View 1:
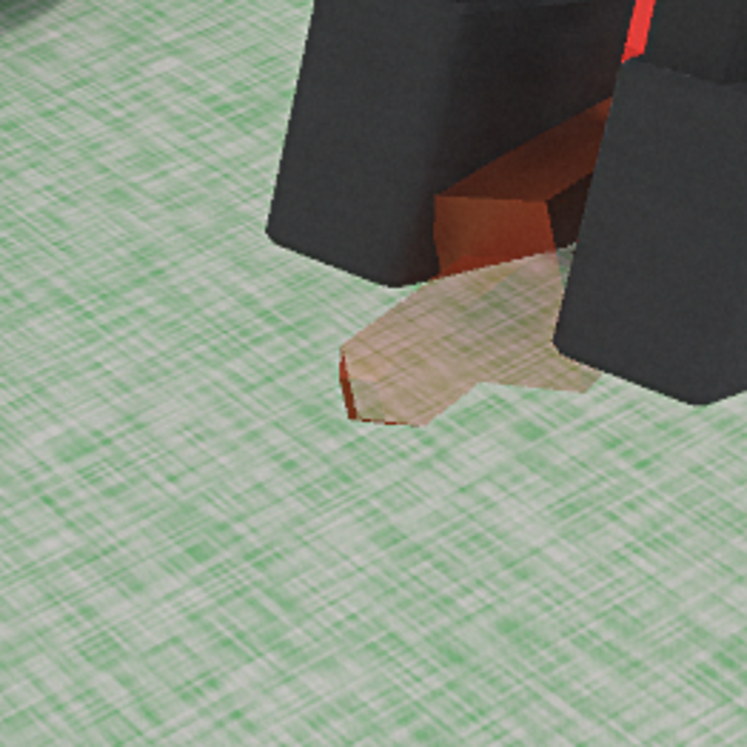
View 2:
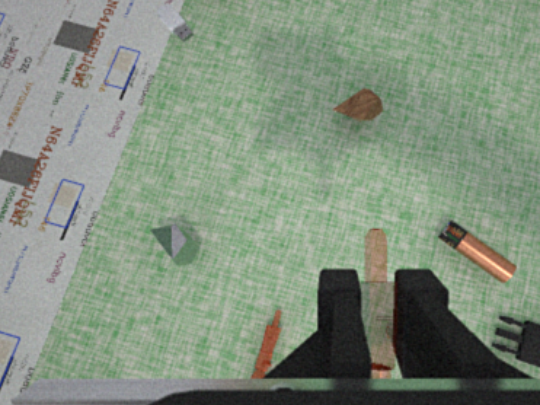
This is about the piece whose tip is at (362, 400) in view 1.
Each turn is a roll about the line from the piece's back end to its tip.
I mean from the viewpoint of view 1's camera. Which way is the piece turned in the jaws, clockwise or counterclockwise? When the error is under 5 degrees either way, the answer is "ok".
counterclockwise
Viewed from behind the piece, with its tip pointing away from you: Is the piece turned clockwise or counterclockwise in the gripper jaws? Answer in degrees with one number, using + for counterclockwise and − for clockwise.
-17
